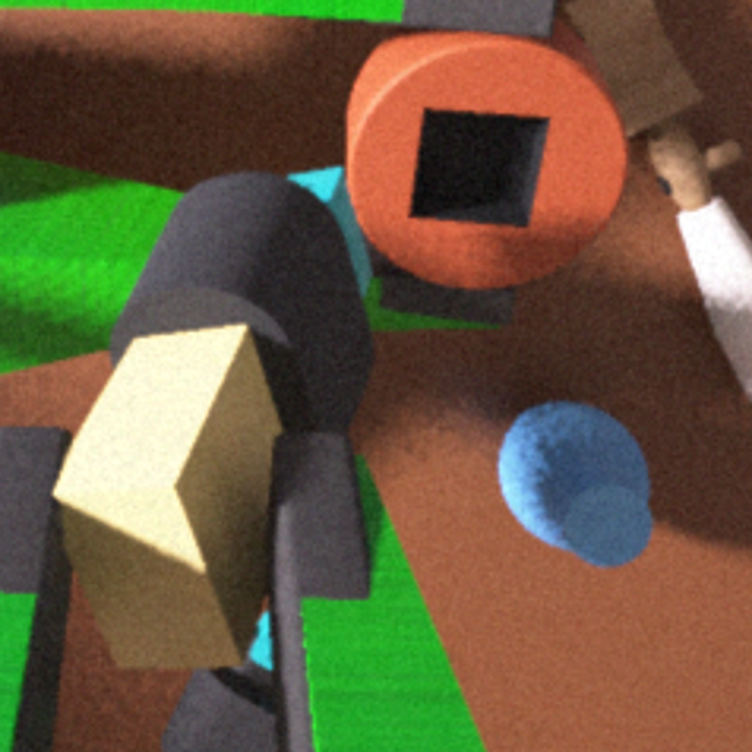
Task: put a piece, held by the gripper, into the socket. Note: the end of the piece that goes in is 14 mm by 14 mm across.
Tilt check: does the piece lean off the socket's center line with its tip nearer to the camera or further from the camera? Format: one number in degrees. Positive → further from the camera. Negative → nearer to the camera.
2

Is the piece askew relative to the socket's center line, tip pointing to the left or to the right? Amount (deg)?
right, 9°

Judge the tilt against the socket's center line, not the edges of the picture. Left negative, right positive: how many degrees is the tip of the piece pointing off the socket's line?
9°

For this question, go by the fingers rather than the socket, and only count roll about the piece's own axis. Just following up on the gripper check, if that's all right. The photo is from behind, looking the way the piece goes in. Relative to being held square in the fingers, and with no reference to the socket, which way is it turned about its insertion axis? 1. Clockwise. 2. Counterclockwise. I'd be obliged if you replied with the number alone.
2

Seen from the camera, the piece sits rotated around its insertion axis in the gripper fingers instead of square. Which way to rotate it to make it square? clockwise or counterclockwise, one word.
clockwise

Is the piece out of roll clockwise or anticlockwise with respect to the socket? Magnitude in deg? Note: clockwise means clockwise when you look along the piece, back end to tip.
anticlockwise, 20°

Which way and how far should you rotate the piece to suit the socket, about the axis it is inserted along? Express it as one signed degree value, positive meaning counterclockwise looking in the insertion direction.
-20°

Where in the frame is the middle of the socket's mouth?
[477, 169]

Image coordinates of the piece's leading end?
[302, 226]

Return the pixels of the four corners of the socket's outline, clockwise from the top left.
[423, 107], [551, 117], [529, 227], [407, 218]

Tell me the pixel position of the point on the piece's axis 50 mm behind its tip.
[182, 495]

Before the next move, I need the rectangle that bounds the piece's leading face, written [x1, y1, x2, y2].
[234, 167, 369, 282]

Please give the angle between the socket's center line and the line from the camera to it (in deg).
27°

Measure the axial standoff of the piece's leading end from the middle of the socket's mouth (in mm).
17 mm

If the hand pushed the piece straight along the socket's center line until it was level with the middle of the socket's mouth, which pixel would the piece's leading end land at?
[306, 165]
